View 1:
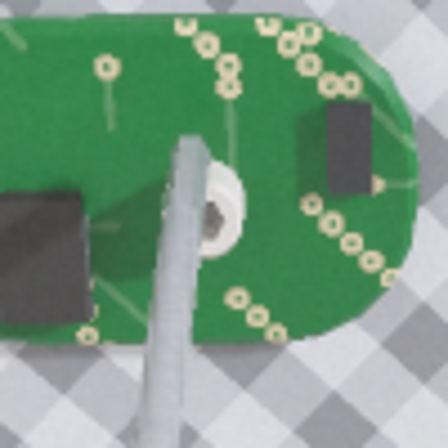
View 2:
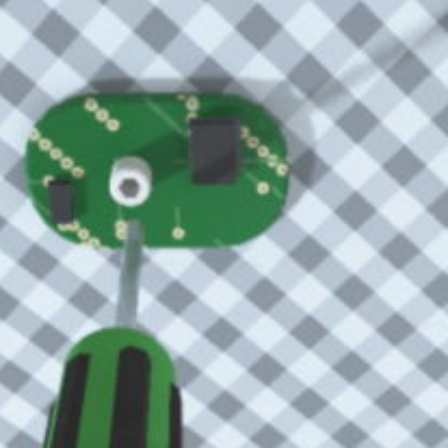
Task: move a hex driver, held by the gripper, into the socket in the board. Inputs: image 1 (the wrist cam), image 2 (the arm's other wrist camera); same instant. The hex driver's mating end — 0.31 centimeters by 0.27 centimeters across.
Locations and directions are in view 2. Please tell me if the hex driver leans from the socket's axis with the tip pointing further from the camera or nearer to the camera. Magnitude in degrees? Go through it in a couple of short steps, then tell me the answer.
If it were straight, the hex driver would be seen about 28° from end-on
It's seen about 18° from end-on
Its tail end leans 28 - 18 = 10° nearer to the camera, so its tip points further from the camera
Final answer: further, 10 degrees
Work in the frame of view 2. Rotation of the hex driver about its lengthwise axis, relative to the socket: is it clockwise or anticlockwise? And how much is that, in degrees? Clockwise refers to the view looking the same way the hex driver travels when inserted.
Hard to tell from this view: somewhere between 19 degrees clockwise and 9 degrees anticlockwise. A closer look or another angle would help.
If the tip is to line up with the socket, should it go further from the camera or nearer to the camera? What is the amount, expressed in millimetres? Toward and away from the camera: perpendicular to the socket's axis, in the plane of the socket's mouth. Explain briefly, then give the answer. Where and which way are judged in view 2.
View 2: tip at (135, 227), socket at (129, 188)
View 1: tip at (191, 151), socket at (202, 221)
Let g be the gap along the axis, d the offset away from view 2's camera, and s the offset to the right in view 2
s ≈ 1.6 mm
In view 2 it looks 6.0 mm out along the axis: 0.44 g + 0.9 d - 0.01 s = 6.0
In view 1 it looks -5.0 mm out along the axis: 0.37 g - 0.93 d - 0.04 s = -5.0
Solving: g = 1.6 mm, d = 5.9 mm
Final answer: nearer, 5.9 mm
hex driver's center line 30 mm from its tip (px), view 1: (163, 375)
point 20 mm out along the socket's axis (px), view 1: (192, 326)
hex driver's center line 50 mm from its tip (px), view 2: (122, 350)
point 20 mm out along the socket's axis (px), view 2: (121, 248)
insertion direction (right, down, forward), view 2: [-0.01, -0.64, 0.77]
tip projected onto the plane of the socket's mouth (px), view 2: (135, 223)
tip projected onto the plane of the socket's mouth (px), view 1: (192, 143)
